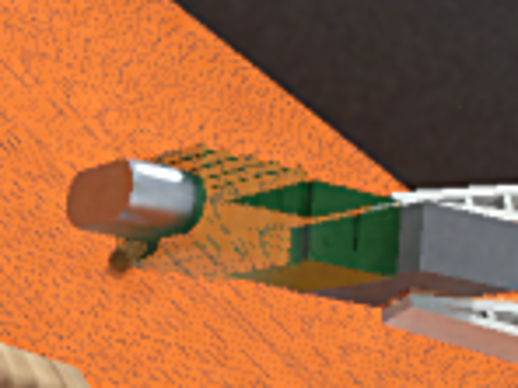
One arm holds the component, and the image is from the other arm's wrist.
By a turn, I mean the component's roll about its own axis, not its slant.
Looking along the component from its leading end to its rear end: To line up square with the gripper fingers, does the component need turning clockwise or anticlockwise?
anticlockwise

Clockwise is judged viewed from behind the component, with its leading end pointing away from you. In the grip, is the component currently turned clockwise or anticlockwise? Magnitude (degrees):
17° anticlockwise

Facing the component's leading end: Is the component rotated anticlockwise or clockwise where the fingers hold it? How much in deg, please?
17° clockwise
